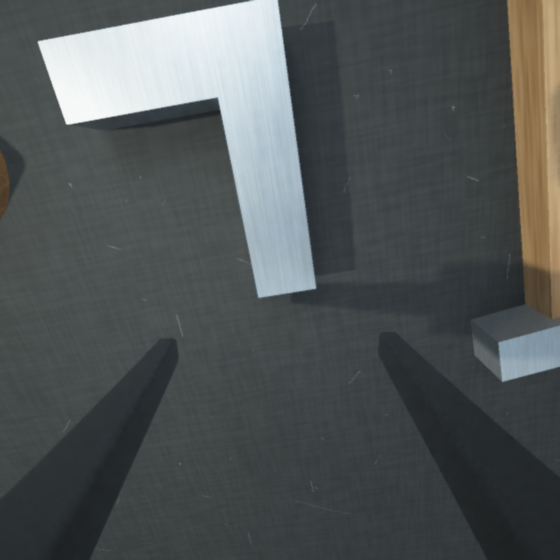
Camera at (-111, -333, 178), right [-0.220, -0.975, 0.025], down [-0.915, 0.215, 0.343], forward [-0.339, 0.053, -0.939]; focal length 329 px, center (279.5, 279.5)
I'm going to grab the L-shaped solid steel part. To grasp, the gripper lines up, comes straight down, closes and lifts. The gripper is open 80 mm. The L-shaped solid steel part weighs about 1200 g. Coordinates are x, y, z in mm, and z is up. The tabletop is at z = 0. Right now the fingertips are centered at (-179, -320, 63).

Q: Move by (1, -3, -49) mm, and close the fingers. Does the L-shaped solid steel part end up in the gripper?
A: No

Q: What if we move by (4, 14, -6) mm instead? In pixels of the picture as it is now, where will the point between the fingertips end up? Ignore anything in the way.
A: (243, 337)

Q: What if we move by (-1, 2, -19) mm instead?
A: (274, 326)
